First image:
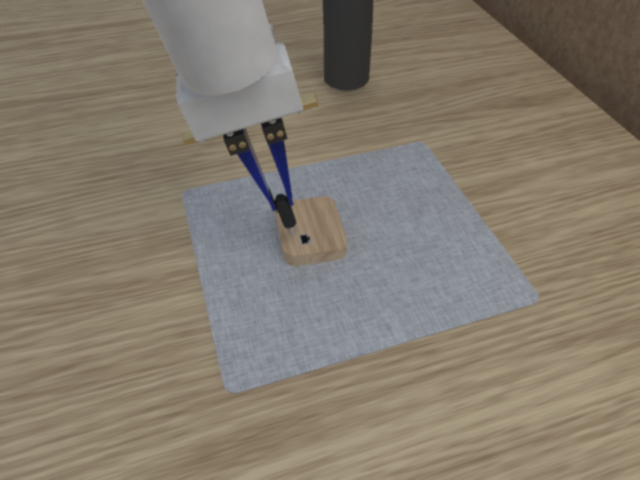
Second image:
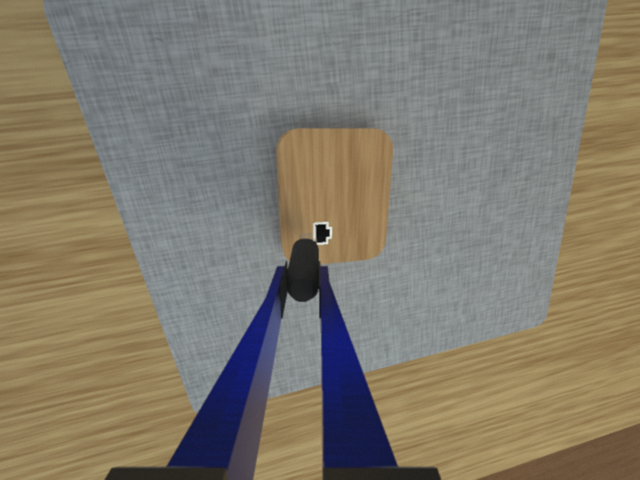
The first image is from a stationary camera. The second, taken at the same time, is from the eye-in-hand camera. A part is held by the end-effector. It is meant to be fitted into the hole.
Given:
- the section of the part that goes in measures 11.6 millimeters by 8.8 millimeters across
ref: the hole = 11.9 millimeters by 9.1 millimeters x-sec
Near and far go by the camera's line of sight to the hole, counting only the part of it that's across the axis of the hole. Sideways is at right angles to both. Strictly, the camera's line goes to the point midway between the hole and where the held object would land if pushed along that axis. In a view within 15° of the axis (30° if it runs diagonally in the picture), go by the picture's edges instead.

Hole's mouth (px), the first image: [304, 239]
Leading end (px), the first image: [293, 231]
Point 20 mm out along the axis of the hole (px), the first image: [303, 225]
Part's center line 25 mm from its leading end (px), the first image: [287, 215]
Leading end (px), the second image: [306, 242]
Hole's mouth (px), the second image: [320, 233]
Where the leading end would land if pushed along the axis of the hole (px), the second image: [302, 234]
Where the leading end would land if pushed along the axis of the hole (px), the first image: [293, 240]
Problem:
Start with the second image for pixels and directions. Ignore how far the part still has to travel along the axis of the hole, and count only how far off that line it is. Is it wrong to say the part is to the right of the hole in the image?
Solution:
Yes
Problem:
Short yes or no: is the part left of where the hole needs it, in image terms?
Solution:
Yes
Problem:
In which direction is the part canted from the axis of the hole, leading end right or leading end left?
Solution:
Right
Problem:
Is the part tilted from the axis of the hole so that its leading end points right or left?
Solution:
Right
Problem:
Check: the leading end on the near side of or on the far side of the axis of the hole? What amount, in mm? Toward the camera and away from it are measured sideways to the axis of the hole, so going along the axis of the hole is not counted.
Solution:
Near side, 5.2 mm
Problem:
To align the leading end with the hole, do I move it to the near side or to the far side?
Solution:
Far side
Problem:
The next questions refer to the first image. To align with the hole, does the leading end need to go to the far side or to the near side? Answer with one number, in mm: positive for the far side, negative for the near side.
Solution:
1.5
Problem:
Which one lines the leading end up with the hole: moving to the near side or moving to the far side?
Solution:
Far side
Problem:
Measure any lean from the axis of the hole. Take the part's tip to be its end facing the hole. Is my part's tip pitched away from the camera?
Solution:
Yes.
